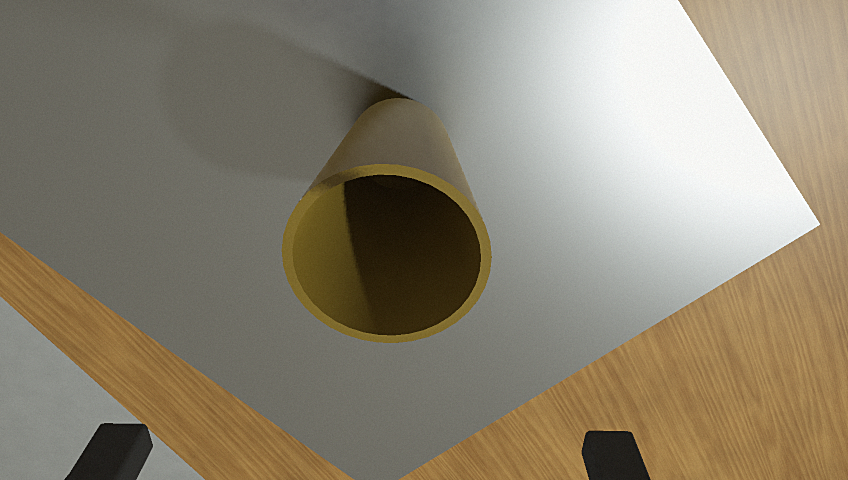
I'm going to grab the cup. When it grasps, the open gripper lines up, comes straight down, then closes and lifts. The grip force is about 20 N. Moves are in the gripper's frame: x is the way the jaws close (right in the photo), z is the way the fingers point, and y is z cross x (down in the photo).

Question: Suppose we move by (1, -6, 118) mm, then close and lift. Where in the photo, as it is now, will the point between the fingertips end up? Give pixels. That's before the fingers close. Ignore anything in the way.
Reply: (398, 175)

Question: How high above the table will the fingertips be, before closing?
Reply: 71 mm

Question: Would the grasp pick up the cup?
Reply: Yes.
